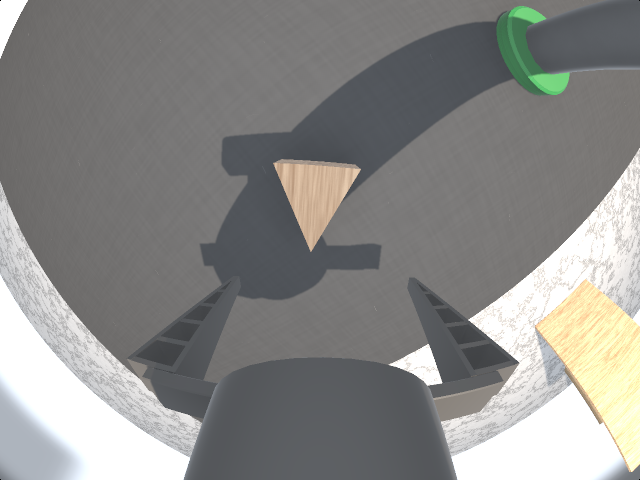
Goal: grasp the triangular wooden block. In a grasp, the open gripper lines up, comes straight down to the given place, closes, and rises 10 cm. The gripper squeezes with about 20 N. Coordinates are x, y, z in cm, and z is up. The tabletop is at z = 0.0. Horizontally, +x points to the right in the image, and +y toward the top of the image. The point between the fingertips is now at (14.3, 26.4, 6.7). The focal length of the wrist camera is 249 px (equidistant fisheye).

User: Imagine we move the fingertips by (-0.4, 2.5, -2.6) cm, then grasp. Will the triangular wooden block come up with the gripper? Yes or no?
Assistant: No

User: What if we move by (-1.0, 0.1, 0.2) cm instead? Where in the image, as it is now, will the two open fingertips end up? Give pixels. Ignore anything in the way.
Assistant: (224, 280) and (393, 283)

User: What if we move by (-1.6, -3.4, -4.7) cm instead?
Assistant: (244, 285) and (365, 288)

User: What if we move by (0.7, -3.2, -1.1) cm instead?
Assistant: (261, 311) and (405, 312)

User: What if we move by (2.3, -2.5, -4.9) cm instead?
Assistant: (290, 275) and (412, 275)

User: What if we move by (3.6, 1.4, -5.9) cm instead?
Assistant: (306, 227) and (430, 228)
